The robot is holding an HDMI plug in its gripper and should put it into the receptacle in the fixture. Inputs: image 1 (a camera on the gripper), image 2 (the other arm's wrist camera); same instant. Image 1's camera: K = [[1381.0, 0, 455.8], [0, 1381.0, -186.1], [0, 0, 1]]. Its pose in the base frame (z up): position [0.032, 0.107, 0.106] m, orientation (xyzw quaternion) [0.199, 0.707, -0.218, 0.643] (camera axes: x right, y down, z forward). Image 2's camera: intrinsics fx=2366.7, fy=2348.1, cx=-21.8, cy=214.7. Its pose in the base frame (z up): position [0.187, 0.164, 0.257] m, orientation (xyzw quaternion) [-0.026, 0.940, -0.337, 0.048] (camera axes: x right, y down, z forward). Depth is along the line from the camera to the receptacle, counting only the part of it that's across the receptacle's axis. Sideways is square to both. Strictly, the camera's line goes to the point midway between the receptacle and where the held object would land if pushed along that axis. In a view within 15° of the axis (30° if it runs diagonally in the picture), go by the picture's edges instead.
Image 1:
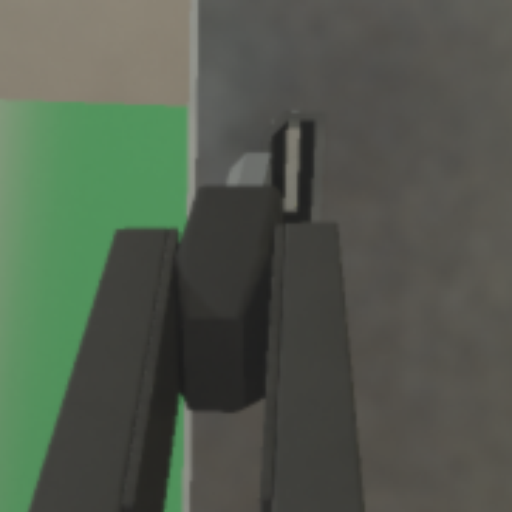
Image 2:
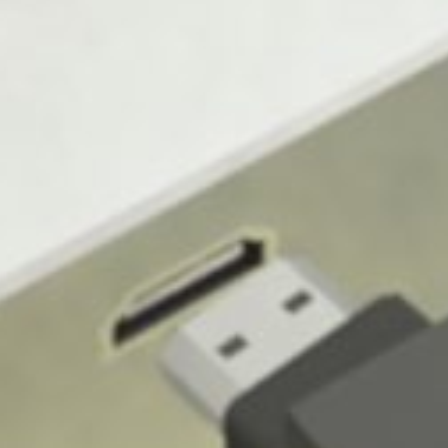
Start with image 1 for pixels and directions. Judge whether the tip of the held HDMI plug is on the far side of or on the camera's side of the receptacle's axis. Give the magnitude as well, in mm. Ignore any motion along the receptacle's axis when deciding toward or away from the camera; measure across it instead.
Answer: far side, 0.9 mm

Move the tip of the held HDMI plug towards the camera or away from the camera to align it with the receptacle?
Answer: towards

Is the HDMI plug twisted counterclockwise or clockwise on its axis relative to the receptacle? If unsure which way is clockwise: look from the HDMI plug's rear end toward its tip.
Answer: counterclockwise

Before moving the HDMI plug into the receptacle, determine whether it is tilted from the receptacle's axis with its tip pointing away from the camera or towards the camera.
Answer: away

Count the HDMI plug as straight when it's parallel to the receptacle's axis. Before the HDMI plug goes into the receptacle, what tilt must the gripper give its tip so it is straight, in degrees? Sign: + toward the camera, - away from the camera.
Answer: +3°

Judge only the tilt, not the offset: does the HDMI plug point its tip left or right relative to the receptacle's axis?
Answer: right

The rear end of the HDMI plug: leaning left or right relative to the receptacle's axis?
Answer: left
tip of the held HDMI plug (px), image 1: (251, 207)
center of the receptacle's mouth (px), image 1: (291, 174)
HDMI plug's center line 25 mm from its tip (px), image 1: (218, 349)
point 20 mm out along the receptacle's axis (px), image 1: (280, 284)
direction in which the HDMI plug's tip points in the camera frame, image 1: [-0.01, -0.26, 0.97]
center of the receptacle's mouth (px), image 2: (189, 287)
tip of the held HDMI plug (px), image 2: (229, 308)
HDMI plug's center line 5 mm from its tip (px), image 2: (273, 348)
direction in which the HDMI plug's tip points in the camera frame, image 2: [-0.58, -0.57, 0.59]
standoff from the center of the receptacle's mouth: 6.0 mm
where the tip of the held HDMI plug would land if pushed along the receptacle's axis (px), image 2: (182, 257)
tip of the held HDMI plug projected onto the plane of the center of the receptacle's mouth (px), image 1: (255, 177)
